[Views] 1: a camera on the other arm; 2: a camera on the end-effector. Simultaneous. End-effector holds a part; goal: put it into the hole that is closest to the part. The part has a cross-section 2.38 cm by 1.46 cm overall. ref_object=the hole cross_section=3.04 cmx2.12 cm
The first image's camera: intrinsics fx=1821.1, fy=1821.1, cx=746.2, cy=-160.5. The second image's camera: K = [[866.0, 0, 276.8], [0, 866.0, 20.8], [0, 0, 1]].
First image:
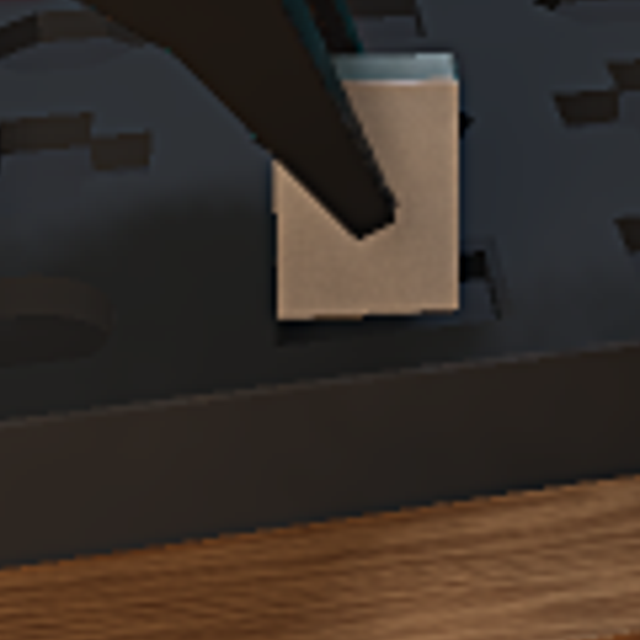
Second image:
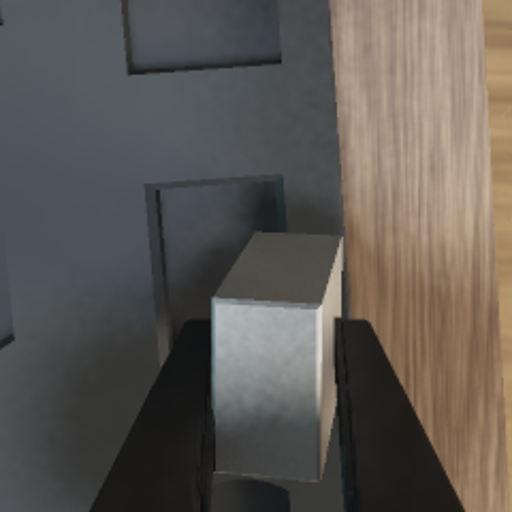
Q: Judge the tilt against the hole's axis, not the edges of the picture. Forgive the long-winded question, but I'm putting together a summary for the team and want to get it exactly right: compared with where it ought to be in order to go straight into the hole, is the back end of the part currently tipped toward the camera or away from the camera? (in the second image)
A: Toward

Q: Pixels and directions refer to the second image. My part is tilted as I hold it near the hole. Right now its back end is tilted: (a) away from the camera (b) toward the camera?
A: b

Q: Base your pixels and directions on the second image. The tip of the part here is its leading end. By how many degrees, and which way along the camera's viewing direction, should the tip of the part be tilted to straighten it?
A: 1.6° toward the camera

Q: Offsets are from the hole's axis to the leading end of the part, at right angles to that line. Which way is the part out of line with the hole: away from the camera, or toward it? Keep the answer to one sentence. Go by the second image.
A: It is out of line away from the camera.

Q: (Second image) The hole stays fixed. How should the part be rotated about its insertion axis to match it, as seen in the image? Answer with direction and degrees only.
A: counterclockwise 4.2 degrees

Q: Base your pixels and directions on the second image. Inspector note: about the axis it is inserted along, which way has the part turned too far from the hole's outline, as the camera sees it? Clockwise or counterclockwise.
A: clockwise

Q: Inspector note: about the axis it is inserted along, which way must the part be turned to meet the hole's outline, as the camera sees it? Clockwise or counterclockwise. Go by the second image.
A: counterclockwise

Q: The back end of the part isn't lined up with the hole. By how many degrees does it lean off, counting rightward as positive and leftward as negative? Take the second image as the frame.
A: -9.3°

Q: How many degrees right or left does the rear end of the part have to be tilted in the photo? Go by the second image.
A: 9.3° right.

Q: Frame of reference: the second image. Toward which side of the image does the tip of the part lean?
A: Right

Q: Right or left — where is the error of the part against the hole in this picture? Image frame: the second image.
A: Right

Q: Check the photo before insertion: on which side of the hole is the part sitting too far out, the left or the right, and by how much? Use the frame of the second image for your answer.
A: The right, 13.6 mm

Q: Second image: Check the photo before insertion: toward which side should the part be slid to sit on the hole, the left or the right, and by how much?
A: The left, 13.6 mm
